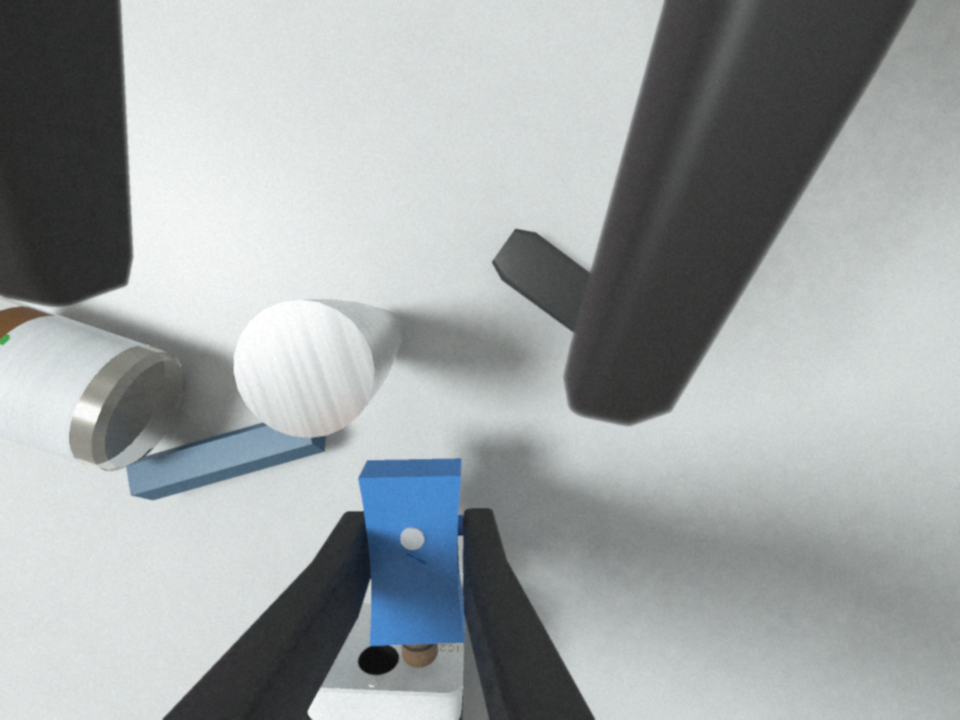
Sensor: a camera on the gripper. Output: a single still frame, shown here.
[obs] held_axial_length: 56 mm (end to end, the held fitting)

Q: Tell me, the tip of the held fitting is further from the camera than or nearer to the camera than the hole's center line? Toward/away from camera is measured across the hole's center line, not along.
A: nearer

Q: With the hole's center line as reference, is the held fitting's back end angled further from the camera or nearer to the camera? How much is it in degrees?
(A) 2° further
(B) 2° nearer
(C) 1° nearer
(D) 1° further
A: B

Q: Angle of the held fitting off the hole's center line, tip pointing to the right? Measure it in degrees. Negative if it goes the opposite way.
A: 5

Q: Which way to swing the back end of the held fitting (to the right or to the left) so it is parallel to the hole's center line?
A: right
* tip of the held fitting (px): (420, 653)
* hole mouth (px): (378, 658)
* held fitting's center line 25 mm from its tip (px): (416, 574)
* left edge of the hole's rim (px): (357, 659)
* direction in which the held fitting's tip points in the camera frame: [0.01, 0.98, 0.20]
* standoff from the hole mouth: 3 mm
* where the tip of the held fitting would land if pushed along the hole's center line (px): (419, 663)
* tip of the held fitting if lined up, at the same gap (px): (379, 649)
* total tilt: 5°
